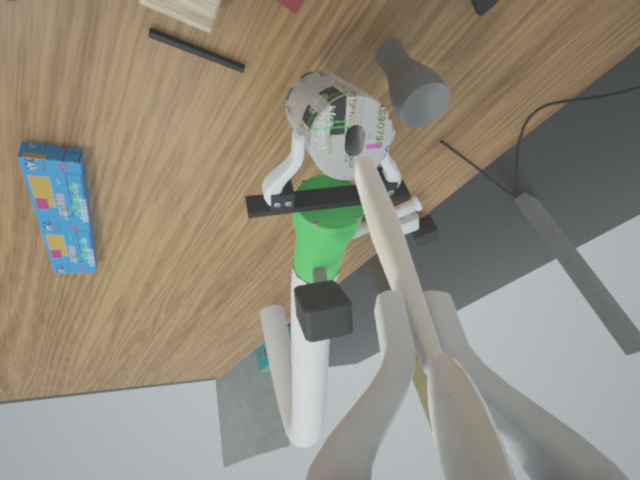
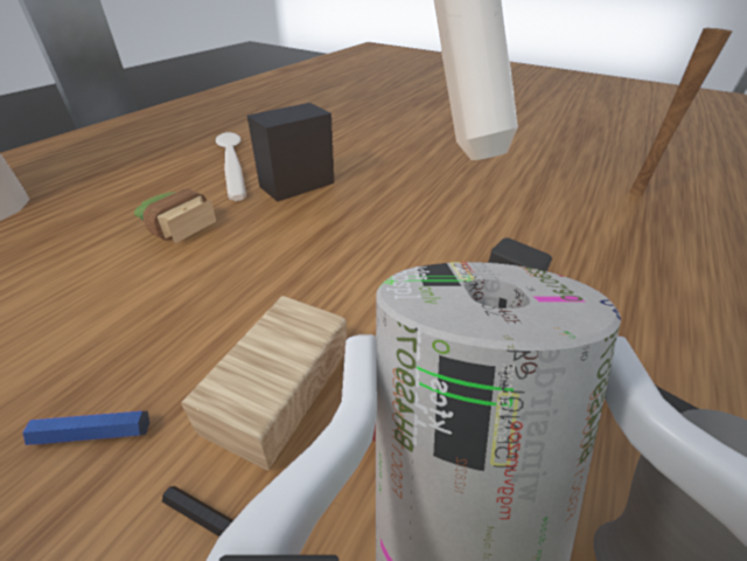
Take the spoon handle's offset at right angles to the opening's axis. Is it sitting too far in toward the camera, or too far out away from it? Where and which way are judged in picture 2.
Too far in toward the camera
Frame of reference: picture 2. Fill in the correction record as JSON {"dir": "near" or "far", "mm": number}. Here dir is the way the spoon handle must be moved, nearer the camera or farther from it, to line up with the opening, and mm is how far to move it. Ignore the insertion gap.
{"dir": "far", "mm": 6}
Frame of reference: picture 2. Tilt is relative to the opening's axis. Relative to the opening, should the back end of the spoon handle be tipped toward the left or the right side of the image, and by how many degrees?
Toward the right side, 13 degrees
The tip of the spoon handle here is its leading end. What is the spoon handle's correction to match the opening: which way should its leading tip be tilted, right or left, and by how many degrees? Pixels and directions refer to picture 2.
Left, 13 degrees
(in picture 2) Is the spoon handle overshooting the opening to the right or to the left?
left
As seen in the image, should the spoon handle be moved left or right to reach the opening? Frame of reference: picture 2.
Right
